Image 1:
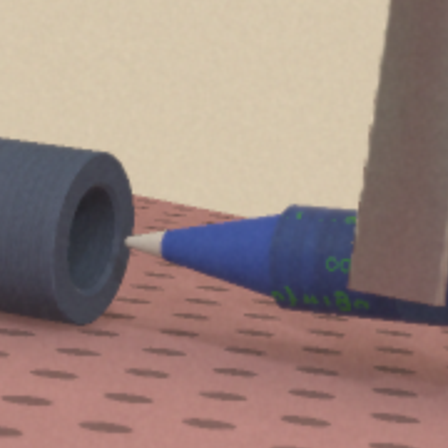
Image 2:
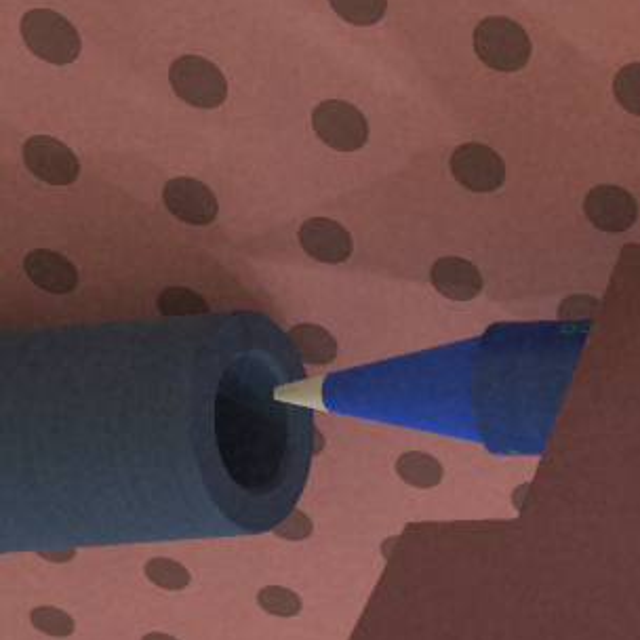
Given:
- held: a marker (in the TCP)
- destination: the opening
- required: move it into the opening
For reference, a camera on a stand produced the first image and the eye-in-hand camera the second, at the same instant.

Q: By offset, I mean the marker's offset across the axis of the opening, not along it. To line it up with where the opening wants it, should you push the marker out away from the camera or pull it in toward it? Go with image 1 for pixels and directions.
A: Pull in

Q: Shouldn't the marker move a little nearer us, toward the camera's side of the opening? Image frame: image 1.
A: Yes
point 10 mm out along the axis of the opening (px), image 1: (146,247)
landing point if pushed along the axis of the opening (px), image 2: (246,395)
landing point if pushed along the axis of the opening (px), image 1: (106,238)
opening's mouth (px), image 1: (95,239)
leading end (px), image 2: (277,393)
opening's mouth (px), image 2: (257,421)

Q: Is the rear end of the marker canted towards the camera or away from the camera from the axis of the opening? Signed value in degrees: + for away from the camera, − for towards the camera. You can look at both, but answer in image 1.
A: -2
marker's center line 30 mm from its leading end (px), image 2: (490,389)
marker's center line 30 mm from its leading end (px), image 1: (283,256)
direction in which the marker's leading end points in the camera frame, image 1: [-0.87, -0.06, 0.48]

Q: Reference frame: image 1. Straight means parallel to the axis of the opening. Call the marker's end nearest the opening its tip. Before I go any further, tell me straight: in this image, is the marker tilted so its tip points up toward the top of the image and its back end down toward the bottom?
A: No

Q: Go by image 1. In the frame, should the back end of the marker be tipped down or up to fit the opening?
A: down
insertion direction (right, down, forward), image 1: [-0.88, -0.12, 0.45]
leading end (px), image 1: (128,241)
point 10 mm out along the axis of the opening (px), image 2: (327,415)
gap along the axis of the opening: 4 mm

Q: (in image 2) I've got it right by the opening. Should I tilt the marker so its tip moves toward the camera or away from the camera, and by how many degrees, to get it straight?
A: Tip toward the camera, 2°
